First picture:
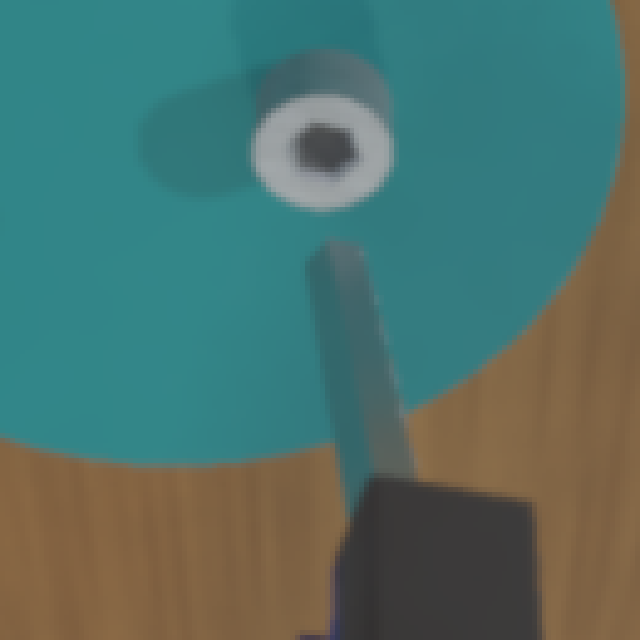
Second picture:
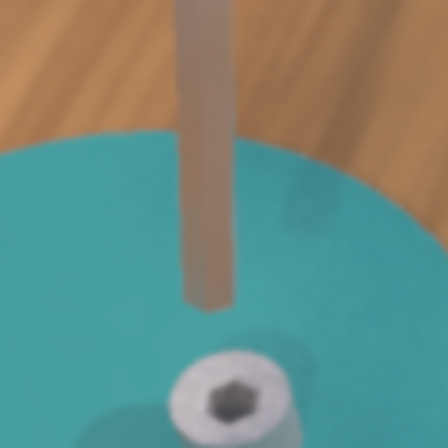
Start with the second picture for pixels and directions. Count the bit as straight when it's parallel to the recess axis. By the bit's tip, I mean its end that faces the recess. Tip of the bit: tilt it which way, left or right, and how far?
13° to the right

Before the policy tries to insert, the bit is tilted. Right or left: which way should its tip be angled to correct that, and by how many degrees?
Right, 13 degrees

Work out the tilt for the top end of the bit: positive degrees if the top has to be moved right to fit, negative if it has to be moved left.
-13°

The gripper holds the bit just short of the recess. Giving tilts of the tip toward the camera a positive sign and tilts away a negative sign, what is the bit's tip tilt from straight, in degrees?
+10°

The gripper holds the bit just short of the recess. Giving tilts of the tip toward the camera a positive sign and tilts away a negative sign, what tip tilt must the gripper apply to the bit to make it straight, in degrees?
-10°

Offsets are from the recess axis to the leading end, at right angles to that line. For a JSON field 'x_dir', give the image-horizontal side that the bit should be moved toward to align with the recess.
left
